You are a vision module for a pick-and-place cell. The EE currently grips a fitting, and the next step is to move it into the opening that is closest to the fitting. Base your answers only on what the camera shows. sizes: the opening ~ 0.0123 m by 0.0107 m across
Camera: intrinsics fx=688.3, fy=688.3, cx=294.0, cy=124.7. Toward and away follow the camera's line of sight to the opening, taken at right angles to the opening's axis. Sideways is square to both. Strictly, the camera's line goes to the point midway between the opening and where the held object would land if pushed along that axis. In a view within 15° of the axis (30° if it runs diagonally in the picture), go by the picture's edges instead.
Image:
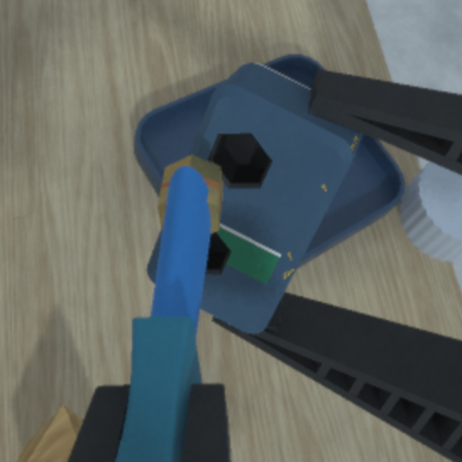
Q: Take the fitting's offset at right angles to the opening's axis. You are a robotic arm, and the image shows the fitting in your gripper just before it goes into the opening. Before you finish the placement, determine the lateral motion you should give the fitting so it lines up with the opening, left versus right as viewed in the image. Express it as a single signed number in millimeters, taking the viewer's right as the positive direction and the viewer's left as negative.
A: +4.7 mm
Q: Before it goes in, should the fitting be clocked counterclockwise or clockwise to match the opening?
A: clockwise
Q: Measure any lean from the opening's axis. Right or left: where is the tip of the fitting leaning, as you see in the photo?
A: left
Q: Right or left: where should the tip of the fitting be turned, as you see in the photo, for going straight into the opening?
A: right
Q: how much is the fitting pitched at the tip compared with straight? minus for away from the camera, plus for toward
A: +3°
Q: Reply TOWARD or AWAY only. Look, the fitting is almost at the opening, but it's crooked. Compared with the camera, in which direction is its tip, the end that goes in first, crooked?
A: TOWARD
